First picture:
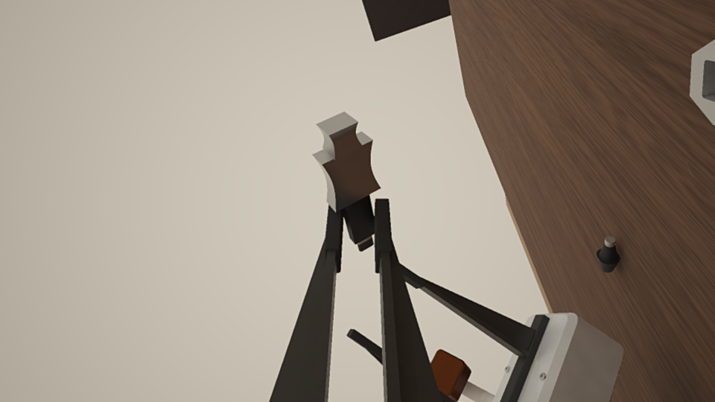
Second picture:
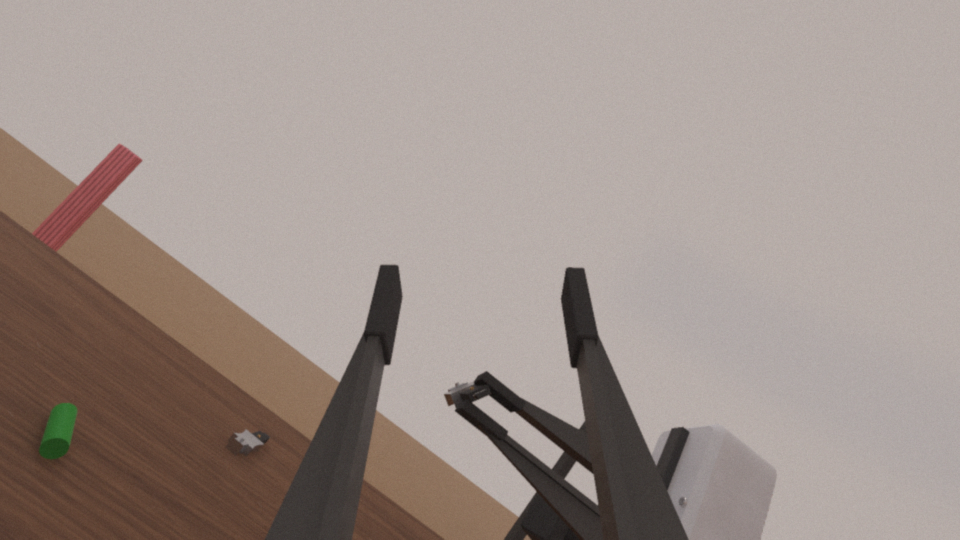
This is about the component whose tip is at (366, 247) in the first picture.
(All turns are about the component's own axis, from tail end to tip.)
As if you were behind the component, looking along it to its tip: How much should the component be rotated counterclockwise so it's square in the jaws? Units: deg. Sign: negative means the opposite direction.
-31
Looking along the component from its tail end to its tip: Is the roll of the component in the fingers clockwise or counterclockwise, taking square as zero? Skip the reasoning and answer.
Counterclockwise
